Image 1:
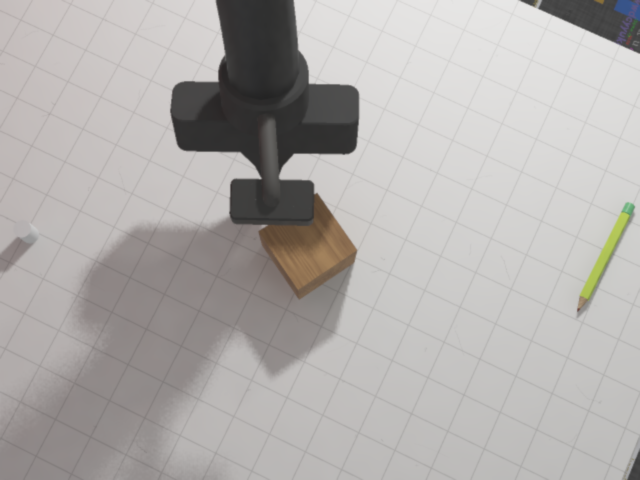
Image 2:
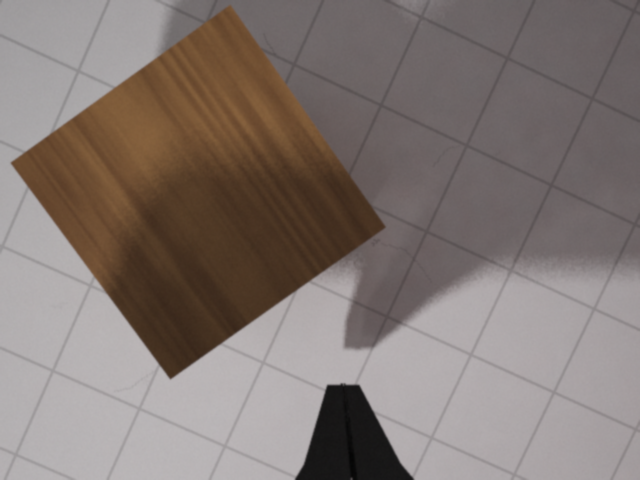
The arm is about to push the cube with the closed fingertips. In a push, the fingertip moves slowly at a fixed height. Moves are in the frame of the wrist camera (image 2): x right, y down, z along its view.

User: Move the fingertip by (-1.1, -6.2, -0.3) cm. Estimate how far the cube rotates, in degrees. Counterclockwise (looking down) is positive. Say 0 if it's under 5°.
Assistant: 11

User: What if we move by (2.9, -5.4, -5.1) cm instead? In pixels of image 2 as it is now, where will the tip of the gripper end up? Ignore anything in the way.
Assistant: (480, 240)

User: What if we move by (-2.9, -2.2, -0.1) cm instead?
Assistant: (260, 332)
